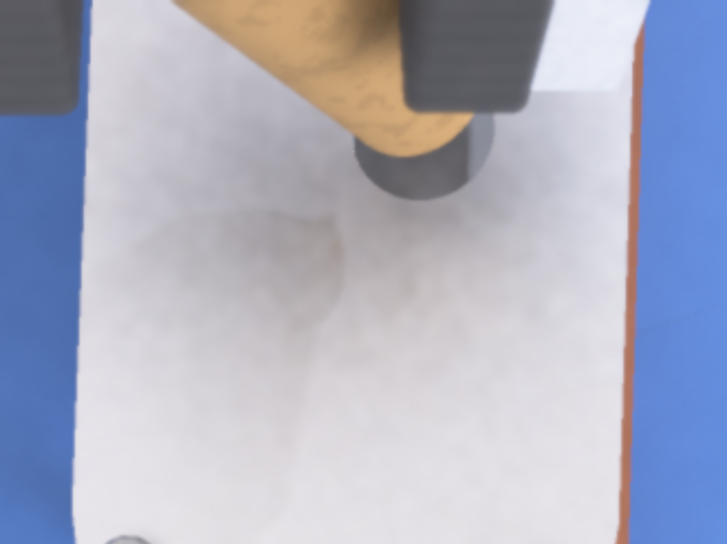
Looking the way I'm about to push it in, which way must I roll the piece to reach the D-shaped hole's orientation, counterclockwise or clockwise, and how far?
Clockwise, 3.1°.

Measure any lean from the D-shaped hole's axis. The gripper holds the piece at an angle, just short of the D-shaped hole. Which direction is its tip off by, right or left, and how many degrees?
Right, 17.5 degrees

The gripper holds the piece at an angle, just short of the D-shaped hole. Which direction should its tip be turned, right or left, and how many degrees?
Left, 17.5 degrees

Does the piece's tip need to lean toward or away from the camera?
It needs to lean away from the camera.

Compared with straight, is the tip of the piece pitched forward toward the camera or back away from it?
The tip is pitched forward toward the camera.
